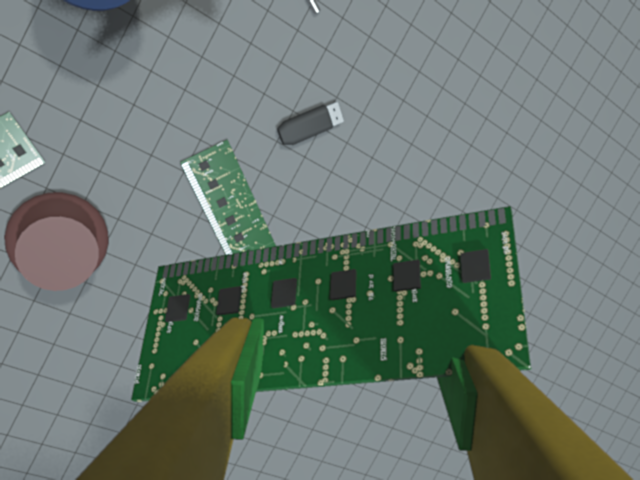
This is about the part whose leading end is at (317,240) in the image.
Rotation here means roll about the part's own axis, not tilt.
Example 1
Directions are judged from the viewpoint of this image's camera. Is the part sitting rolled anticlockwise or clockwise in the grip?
anticlockwise
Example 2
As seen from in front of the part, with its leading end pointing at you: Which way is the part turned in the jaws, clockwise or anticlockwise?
clockwise
